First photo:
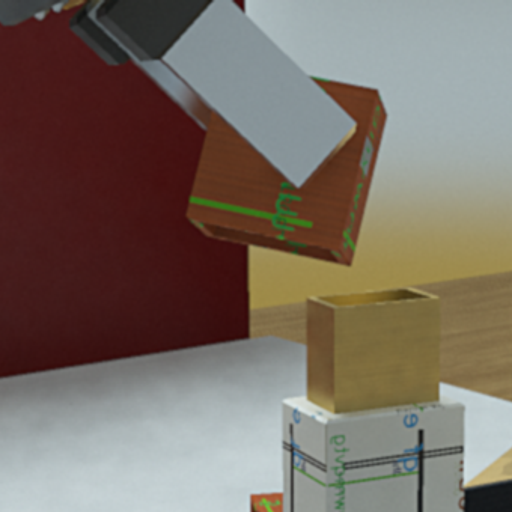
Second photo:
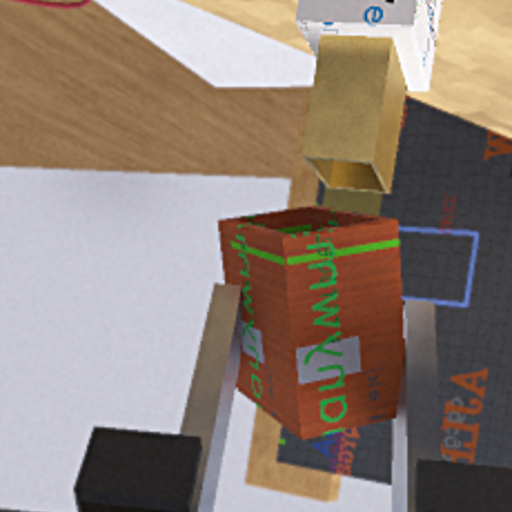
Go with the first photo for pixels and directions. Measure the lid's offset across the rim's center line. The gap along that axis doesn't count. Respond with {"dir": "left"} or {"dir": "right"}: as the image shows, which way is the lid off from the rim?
{"dir": "left"}
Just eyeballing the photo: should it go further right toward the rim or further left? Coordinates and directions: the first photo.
It should go further right.
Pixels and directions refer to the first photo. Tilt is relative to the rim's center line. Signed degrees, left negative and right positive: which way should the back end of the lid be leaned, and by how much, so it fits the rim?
-14°
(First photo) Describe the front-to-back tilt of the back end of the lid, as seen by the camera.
Leaning away from the camera
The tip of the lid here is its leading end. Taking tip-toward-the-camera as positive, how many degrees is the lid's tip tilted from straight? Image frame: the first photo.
18 degrees
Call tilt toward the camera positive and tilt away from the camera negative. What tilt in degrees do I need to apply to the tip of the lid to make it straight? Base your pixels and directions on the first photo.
-18°
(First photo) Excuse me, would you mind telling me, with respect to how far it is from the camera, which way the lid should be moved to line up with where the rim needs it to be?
Farther from the camera
